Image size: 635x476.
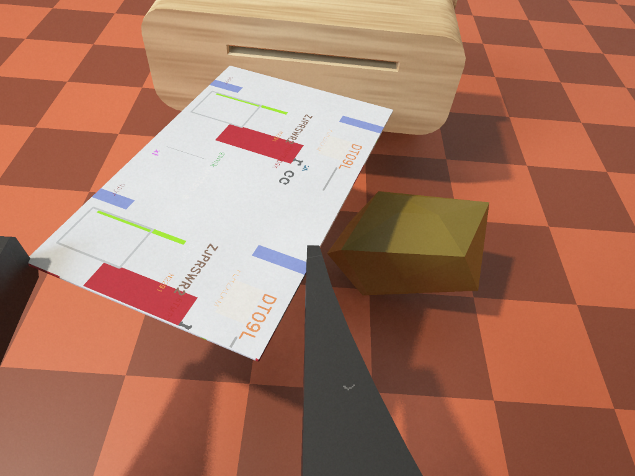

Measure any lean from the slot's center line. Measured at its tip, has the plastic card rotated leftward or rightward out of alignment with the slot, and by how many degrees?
Rightward, 18°
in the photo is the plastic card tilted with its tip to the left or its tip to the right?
right
